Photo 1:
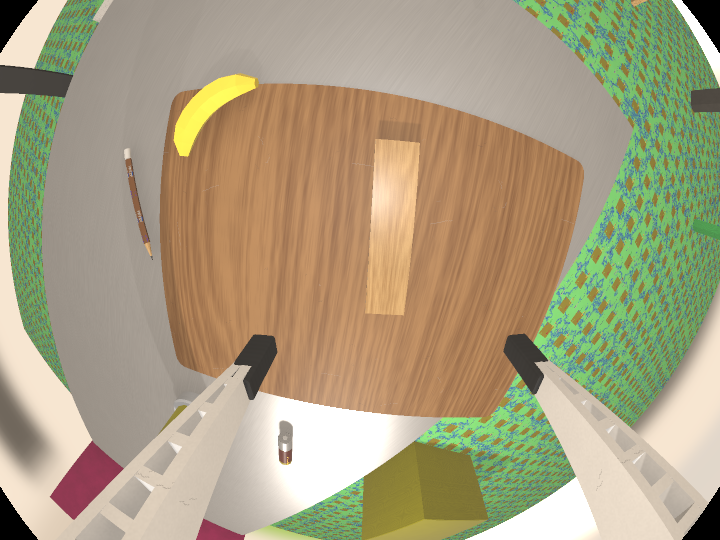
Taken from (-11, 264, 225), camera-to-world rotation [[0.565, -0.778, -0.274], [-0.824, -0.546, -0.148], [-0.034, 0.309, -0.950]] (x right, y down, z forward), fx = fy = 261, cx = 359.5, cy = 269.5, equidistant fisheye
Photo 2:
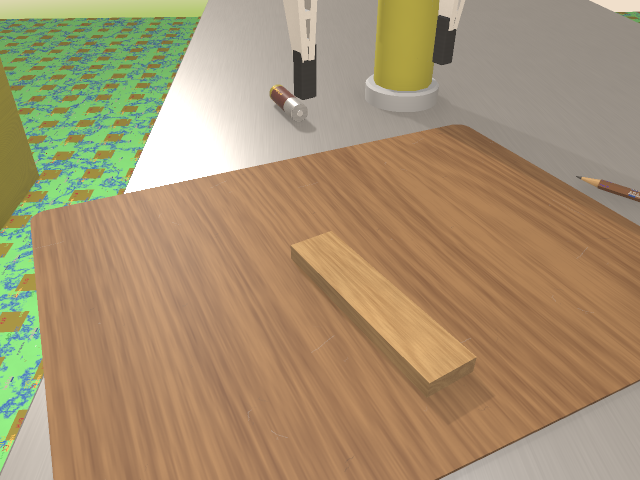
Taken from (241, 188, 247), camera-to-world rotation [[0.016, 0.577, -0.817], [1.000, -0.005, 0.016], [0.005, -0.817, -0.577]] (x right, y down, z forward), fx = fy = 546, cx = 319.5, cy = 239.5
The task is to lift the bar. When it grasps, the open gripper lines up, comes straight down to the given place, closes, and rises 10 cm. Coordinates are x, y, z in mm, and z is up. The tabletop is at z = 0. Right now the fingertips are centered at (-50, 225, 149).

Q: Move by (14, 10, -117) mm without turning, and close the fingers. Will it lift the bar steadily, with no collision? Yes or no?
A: No

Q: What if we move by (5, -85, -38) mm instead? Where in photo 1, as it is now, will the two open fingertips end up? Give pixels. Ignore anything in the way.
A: (434, 371) and (552, 358)

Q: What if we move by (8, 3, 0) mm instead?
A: (279, 326) and (514, 325)

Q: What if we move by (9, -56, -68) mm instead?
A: (396, 318) and (516, 314)

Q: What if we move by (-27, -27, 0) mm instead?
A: (306, 412) and (495, 406)

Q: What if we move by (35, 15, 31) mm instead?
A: (240, 277) and (603, 279)

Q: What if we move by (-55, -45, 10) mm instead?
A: (309, 465) and (478, 460)

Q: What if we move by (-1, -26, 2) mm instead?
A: (333, 382) and (535, 370)

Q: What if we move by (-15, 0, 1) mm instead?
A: (260, 370) and (479, 373)
